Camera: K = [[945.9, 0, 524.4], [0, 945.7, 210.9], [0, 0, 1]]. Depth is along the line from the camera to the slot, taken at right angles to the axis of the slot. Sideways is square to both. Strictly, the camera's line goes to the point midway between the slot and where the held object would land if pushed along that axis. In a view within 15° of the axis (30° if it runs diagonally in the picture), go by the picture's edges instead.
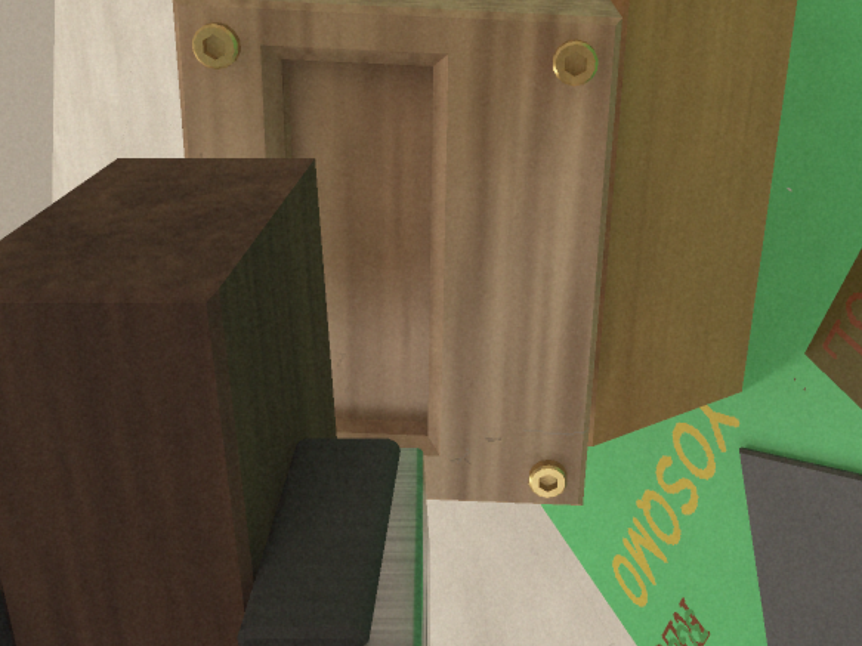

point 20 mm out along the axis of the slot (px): x=327, y=336
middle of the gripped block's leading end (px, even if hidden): x=246, y=404
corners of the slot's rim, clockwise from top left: x=277, y=62, x=431, y=69, x=426, y=443, x=292, y=438
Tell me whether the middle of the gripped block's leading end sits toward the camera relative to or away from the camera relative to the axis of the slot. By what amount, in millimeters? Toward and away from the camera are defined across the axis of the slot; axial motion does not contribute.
4.8 mm away
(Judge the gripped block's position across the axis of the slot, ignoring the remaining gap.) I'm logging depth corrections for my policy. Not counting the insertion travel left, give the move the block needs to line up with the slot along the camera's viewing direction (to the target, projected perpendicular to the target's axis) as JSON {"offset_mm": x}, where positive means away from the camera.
{"offset_mm": -4.8}
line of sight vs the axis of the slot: 25°
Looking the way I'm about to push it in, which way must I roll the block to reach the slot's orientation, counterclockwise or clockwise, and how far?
Clockwise, 3°.
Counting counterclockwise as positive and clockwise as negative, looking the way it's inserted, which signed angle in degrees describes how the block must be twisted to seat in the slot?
-3°
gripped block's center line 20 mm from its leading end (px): x=180, y=531
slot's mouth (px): x=357, y=266
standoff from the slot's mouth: 30.9 mm
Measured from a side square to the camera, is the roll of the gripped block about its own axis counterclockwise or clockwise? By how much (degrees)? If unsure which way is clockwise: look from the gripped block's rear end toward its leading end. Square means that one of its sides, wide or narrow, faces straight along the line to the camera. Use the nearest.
29° counterclockwise
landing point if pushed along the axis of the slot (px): x=310, y=282
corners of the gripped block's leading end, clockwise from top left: x=129, y=163, x=309, y=163, x=345, y=606, x=194, y=606
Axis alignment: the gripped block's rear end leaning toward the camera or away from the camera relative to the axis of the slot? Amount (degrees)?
0°
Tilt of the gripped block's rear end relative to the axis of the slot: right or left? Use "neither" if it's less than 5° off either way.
neither
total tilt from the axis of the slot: 0°
